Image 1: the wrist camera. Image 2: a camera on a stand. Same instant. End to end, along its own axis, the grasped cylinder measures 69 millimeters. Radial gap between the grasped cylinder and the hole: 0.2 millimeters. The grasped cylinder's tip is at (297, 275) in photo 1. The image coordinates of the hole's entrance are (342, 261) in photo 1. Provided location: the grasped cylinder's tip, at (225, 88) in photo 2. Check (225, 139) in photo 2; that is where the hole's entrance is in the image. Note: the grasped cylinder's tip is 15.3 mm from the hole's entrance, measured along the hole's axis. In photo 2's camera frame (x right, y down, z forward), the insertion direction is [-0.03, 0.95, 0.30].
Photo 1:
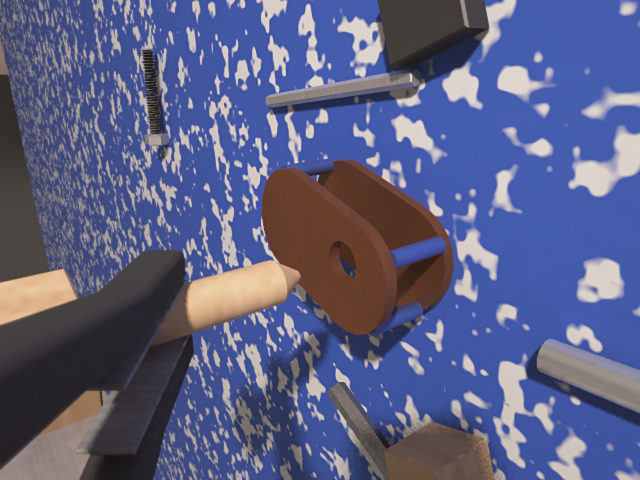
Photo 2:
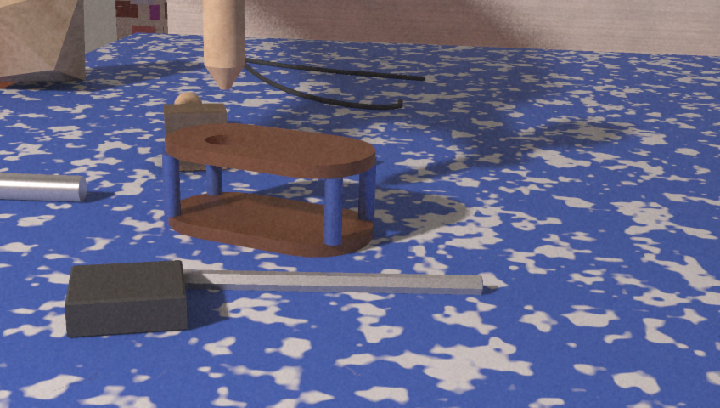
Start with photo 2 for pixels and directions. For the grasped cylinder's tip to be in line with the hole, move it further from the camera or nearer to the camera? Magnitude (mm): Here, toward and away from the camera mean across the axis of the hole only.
0.1 mm nearer
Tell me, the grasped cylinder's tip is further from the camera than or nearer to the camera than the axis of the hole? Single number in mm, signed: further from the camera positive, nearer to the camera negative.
0.1
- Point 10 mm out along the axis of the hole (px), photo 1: (313, 270)
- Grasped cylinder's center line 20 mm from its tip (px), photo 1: (230, 295)
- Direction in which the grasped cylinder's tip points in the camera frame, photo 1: [0.80, -0.21, 0.56]
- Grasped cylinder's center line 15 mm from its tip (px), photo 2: (224, 36)
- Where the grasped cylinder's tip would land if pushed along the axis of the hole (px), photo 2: (225, 139)
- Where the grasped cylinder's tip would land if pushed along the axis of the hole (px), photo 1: (341, 262)
